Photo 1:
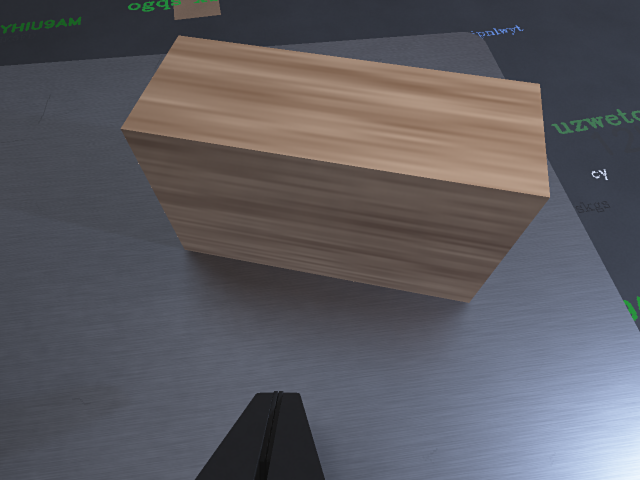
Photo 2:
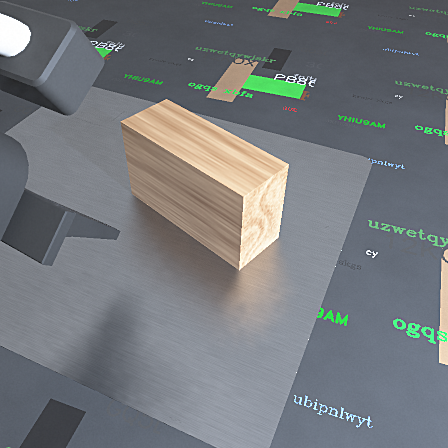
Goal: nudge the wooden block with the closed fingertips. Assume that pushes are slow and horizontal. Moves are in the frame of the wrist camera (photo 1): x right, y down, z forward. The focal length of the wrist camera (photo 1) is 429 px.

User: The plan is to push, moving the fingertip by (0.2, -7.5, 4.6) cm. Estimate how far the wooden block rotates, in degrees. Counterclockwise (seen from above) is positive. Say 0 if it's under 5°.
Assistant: -27
